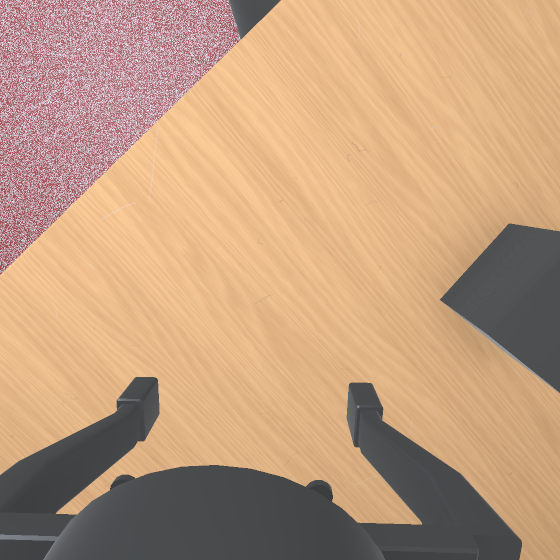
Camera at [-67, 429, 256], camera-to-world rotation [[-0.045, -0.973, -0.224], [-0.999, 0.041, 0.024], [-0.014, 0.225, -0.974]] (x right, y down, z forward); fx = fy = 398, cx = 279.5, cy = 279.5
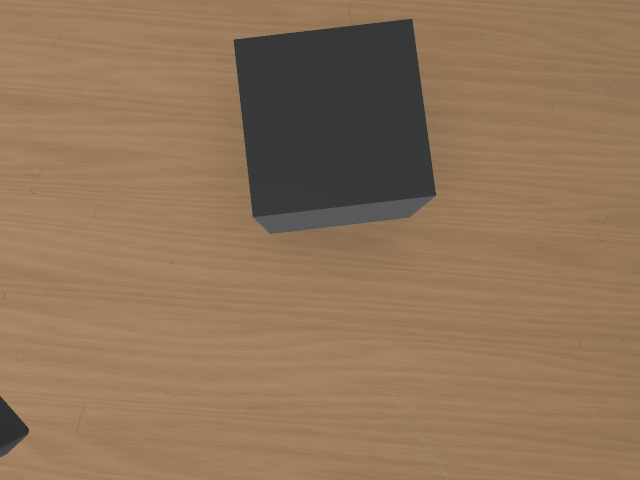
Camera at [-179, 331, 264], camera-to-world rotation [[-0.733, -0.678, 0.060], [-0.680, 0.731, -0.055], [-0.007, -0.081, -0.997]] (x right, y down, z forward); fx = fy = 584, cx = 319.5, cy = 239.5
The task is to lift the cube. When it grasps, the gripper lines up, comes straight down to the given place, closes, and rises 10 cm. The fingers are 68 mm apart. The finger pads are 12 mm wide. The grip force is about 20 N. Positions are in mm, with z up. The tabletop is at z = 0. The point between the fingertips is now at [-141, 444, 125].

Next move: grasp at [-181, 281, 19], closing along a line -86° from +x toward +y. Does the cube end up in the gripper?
No.
